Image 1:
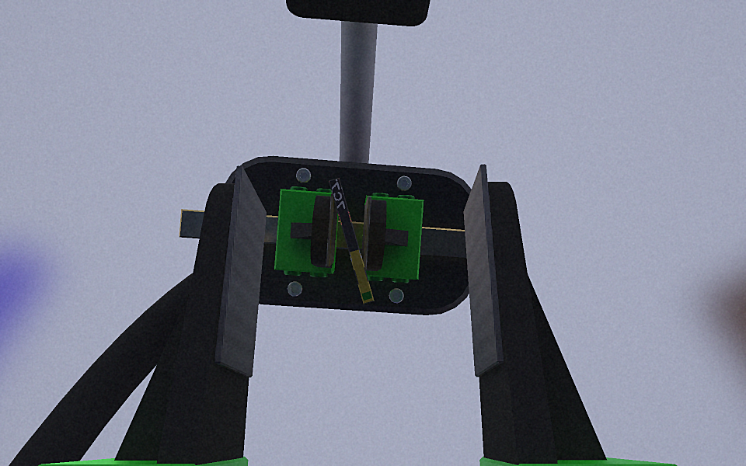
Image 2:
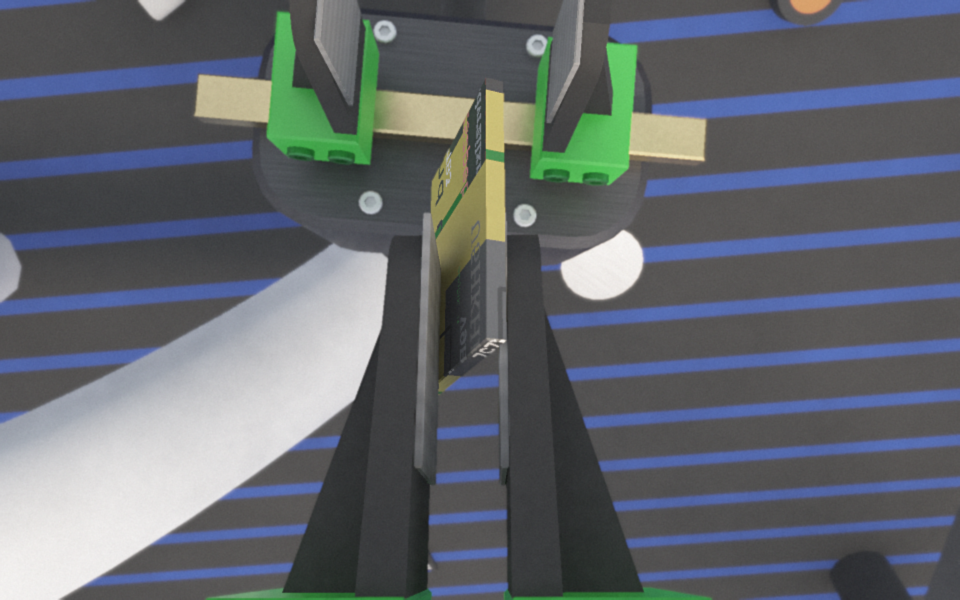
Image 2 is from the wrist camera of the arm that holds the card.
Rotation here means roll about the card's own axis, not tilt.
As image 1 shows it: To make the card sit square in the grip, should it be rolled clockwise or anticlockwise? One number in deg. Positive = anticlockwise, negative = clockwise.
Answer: -20

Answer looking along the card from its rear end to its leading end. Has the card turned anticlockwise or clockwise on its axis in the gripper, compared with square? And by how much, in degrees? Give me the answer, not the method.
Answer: 20 degrees clockwise
